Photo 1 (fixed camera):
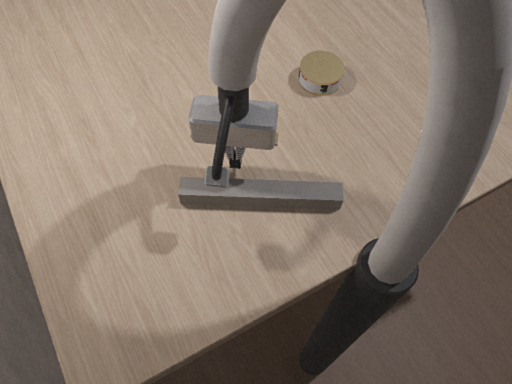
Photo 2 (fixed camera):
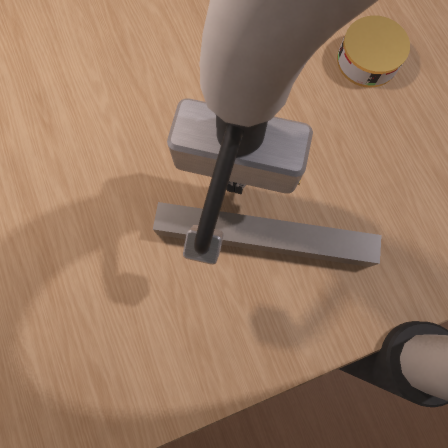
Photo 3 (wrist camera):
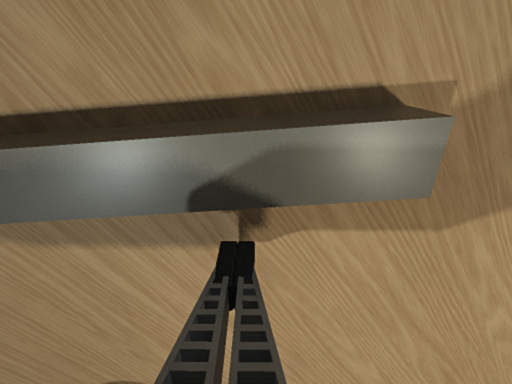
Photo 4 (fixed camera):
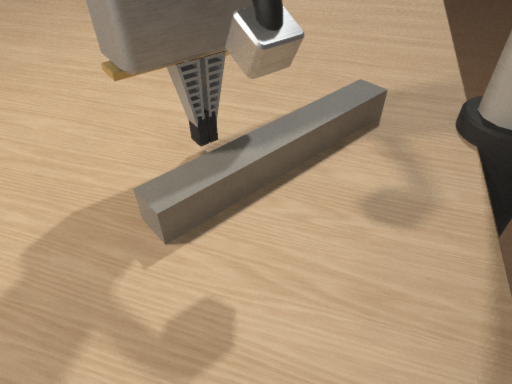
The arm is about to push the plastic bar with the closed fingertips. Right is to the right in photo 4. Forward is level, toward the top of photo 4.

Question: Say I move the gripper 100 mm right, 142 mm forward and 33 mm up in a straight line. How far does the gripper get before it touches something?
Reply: All the way
